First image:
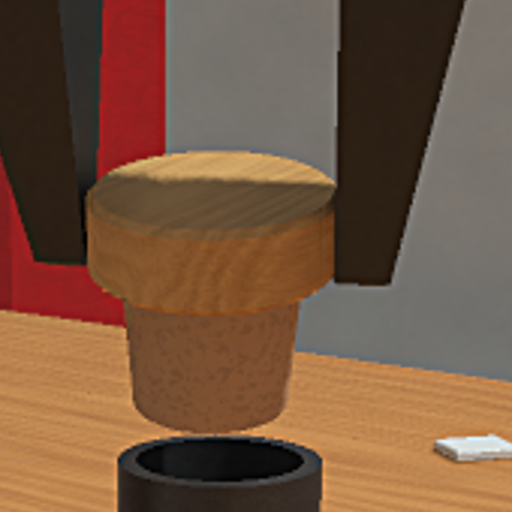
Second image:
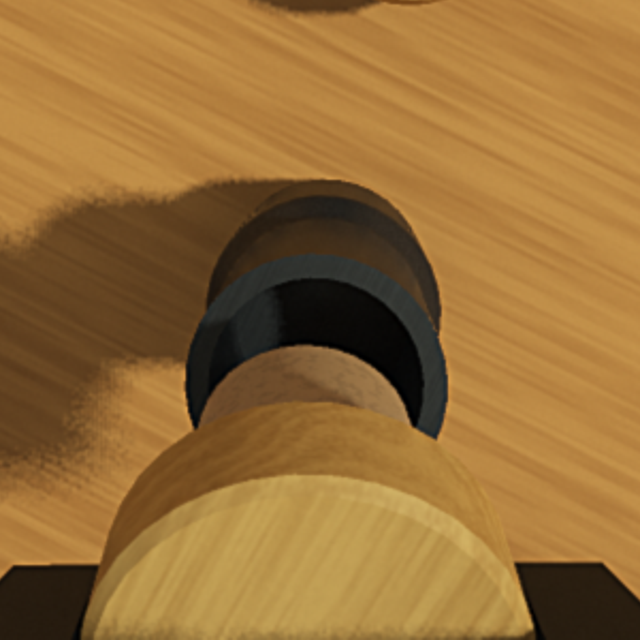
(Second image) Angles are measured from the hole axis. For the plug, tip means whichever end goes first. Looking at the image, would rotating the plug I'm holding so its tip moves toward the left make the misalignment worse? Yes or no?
Yes
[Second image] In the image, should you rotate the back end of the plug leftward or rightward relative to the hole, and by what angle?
Leftward, 4°
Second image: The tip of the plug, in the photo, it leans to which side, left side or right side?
left
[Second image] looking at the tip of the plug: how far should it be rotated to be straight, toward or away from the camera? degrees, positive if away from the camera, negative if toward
+13°
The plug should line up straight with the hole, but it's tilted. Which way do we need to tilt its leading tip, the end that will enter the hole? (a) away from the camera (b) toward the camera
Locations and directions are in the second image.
a
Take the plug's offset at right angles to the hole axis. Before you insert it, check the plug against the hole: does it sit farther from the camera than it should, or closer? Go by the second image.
Farther
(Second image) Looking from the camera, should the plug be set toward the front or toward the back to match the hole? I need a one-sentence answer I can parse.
It should be set toward the front.
